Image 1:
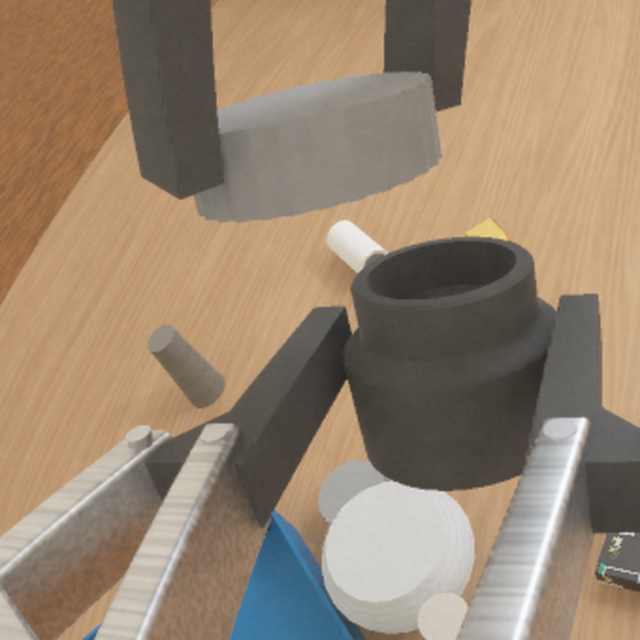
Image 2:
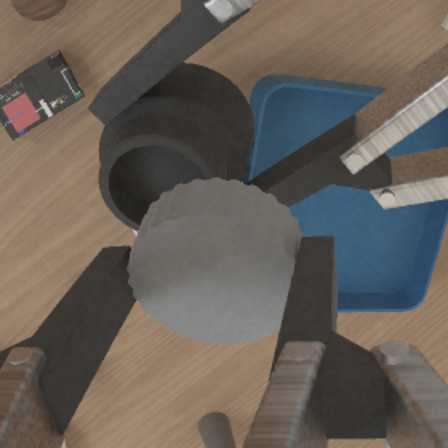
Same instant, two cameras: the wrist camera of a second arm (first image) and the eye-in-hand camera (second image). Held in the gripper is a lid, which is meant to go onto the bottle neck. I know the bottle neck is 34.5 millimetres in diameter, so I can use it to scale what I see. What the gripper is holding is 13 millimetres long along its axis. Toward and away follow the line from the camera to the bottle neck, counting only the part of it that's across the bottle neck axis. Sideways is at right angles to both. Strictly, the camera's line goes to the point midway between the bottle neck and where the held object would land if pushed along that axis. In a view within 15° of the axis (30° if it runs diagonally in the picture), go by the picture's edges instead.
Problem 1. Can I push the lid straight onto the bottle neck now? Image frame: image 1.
No. Move the lid 18 mm right and 12 mm away from the camera. Then guide it straight on.
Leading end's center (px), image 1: x=318, y=177
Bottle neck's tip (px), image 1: x=441, y=267
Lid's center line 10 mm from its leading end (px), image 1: x=306, y=117
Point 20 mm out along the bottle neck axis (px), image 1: x=425, y=163
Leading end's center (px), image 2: x=222, y=247
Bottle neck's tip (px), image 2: x=158, y=190
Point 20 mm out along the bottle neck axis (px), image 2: x=139, y=237
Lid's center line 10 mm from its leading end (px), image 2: x=215, y=276
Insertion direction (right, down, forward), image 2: [0.03, -0.74, 0.67]
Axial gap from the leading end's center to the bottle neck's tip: 24 mm
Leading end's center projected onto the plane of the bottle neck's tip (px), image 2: x=237, y=189
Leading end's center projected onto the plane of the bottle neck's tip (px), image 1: x=345, y=312
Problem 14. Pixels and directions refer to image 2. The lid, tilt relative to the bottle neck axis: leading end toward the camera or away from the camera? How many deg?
0°
